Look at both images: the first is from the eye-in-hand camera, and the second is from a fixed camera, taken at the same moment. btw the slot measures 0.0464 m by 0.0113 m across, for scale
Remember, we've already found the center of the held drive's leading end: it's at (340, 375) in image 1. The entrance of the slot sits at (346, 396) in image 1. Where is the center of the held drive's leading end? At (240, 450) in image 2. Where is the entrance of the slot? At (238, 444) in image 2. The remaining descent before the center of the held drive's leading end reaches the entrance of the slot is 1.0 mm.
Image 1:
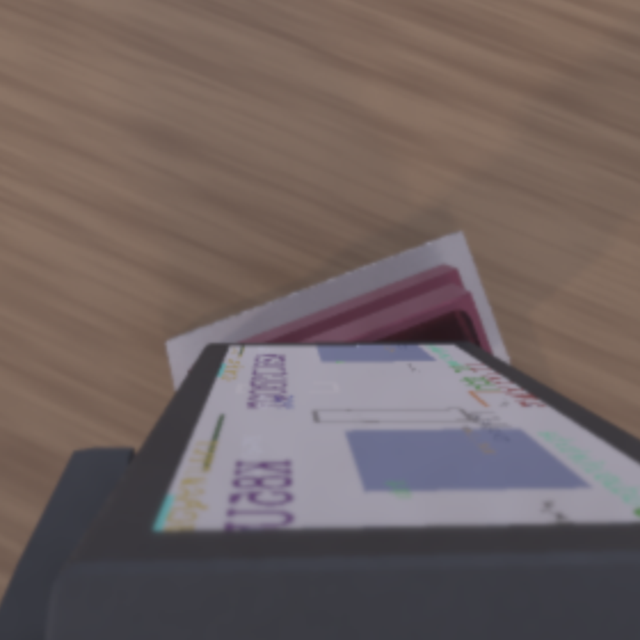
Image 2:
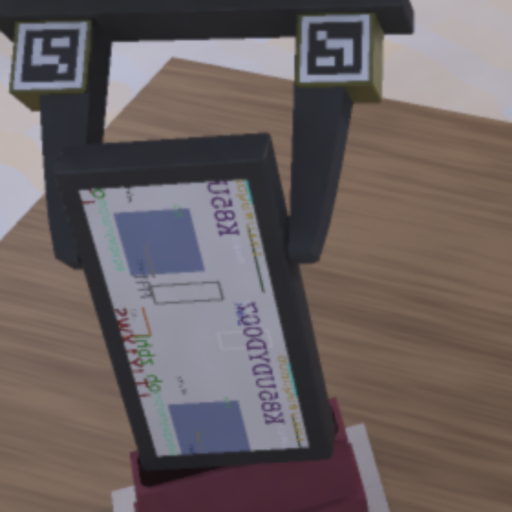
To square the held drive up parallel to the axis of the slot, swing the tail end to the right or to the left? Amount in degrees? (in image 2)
Right, 2 degrees
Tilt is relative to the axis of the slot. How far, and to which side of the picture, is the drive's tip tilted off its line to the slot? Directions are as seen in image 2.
2° to the right
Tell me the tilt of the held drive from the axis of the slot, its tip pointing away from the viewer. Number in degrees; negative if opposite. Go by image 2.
0
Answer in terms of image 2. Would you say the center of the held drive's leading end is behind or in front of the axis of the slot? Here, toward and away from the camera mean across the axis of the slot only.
In front
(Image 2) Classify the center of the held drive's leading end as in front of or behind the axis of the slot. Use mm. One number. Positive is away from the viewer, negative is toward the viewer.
-3.0
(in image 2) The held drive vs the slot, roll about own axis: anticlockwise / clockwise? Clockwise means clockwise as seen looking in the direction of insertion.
Clockwise
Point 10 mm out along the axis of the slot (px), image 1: (349, 410)
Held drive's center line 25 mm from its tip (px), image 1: (354, 409)
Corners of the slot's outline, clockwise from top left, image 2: (136, 453), (331, 401), (340, 435), (141, 489)
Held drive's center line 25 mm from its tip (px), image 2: (220, 374)
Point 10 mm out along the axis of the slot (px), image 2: (232, 414)
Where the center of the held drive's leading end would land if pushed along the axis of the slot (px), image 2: (240, 453)
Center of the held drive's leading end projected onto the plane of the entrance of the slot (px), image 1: (340, 374)
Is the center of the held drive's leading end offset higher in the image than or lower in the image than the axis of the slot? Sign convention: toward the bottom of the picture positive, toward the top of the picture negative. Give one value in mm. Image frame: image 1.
-2.8
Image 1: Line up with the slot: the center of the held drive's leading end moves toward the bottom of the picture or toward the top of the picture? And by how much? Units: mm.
Down, 2.8 mm
